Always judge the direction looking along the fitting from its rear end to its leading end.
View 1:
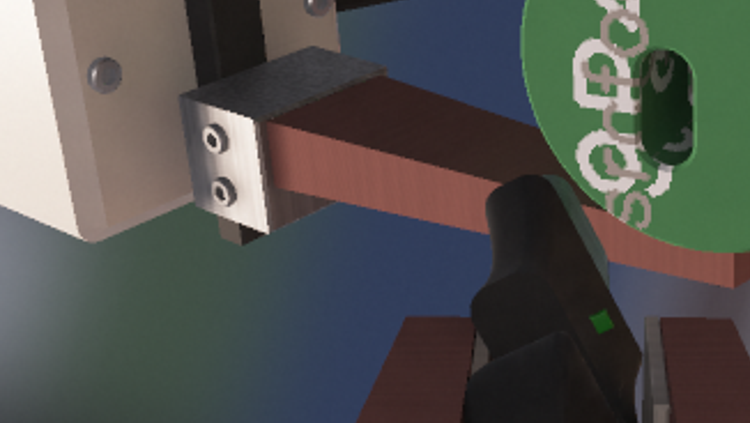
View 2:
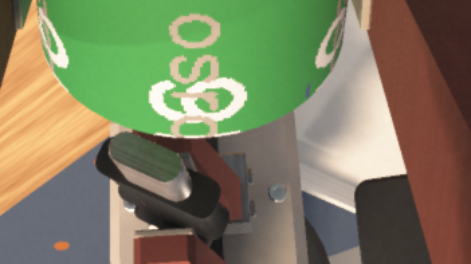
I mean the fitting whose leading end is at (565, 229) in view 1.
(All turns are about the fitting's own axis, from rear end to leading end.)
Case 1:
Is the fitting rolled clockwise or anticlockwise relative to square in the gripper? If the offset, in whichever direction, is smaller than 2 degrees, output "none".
Anticlockwise
